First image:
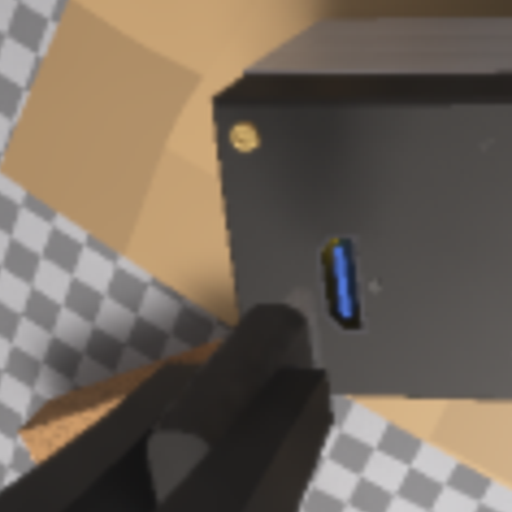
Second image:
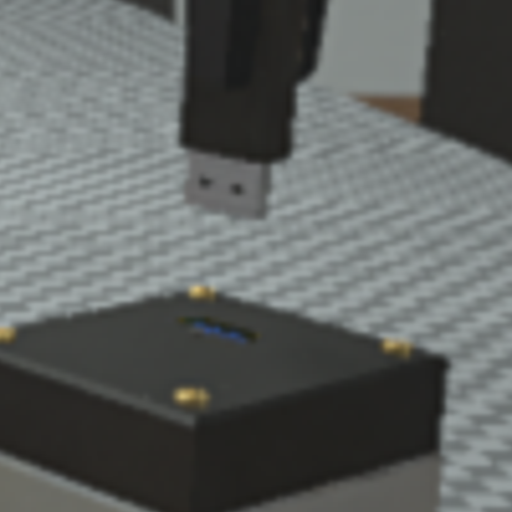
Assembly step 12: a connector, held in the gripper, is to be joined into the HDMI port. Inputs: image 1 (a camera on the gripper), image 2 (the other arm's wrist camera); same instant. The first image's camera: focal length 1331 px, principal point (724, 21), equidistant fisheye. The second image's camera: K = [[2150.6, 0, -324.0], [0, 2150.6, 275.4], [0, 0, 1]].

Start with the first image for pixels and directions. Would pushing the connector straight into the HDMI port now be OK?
Yes. It's lined up and straight, so guide it straight in.
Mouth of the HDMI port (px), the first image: (340, 284)
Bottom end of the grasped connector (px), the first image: (304, 335)
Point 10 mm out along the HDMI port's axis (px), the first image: (321, 310)
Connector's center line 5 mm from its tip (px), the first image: (293, 350)
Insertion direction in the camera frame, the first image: [0.01, -0.20, 0.98]
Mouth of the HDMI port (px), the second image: (219, 327)
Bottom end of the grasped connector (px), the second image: (229, 211)
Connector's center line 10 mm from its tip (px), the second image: (234, 147)
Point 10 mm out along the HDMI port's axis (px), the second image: (224, 265)
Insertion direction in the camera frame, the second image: [-0.02, 0.97, 0.25]
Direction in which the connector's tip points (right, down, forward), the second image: [-0.01, 0.97, 0.25]
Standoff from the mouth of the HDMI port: 18 mm
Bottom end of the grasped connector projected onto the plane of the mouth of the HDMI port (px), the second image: (219, 327)
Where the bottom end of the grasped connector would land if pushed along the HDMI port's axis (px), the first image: (341, 284)
